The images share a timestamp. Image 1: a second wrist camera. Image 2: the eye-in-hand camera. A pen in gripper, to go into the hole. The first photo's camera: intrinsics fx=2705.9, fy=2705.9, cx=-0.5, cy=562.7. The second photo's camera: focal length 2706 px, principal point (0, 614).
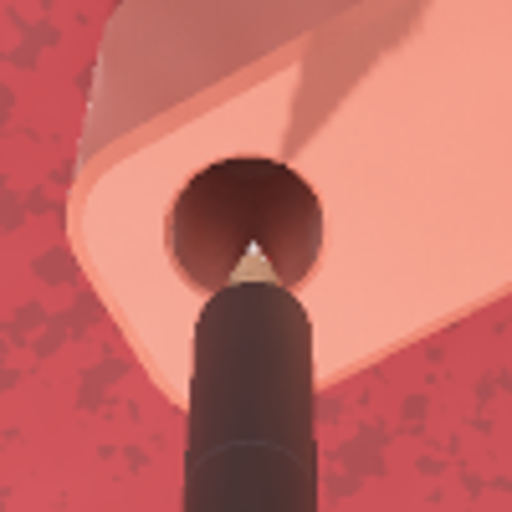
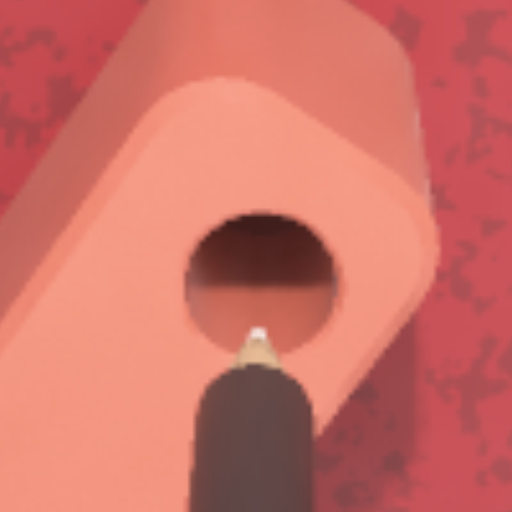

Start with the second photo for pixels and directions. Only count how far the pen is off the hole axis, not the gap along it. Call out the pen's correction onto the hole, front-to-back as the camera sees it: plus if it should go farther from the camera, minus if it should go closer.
-1.3 mm
